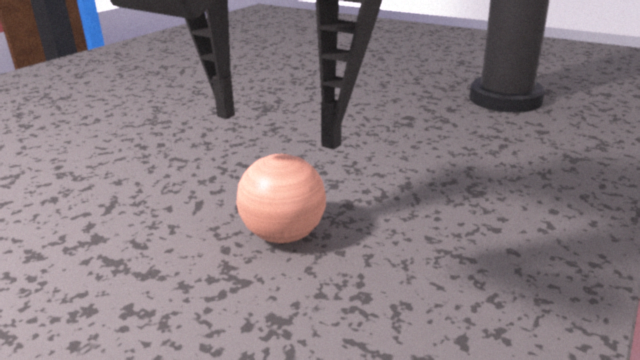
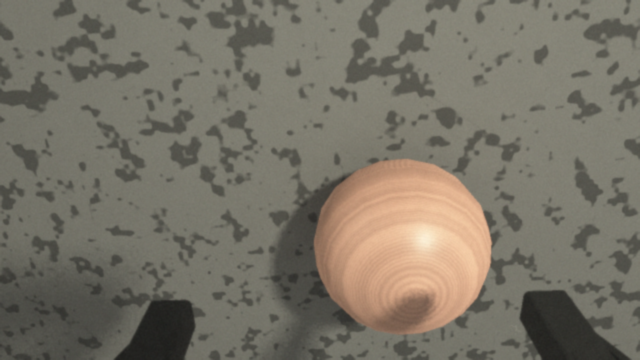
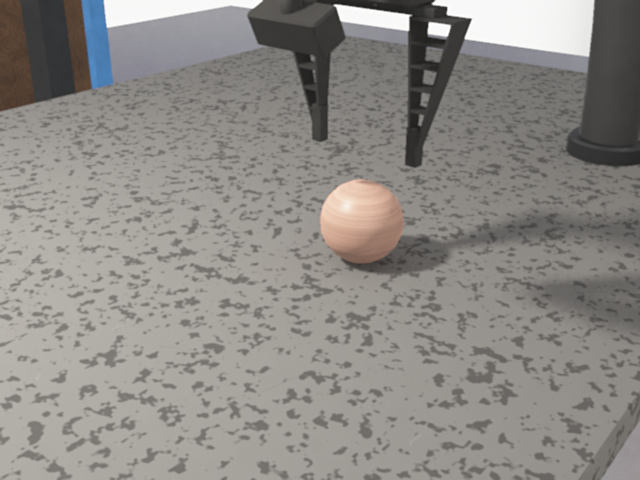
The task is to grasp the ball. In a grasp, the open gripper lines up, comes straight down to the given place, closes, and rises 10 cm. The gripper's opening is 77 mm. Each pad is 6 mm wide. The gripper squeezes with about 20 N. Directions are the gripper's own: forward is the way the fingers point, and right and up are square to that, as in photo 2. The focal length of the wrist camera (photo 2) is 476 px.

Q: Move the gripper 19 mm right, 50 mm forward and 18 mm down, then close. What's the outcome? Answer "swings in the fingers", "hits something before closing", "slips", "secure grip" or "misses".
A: slips

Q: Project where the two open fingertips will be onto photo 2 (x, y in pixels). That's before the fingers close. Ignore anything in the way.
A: [292, 258] and [514, 252]

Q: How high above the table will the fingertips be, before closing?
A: 56 mm
